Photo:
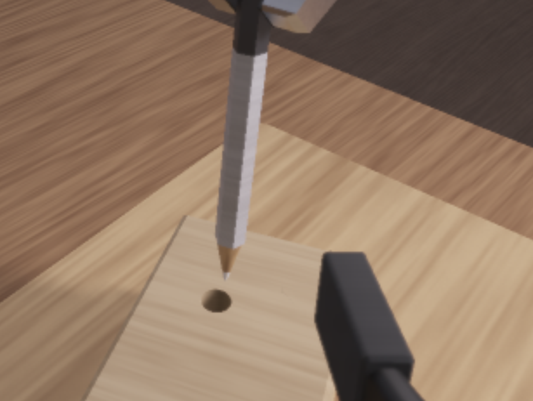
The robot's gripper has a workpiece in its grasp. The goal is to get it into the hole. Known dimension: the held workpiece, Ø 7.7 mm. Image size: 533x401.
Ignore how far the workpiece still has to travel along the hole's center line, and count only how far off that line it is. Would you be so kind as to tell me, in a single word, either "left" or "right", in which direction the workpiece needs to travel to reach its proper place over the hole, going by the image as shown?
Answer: left
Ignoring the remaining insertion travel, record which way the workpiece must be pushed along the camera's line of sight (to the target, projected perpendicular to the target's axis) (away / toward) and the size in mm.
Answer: Away, 3.5 mm
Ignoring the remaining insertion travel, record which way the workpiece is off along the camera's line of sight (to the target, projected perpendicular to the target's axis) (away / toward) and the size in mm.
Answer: Toward, 3.5 mm
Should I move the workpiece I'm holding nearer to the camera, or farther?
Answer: I should move it farther.
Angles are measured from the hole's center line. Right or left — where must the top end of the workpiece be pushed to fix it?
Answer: It must be pushed to the left.
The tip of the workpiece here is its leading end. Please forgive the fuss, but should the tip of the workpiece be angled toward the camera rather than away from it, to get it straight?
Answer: No
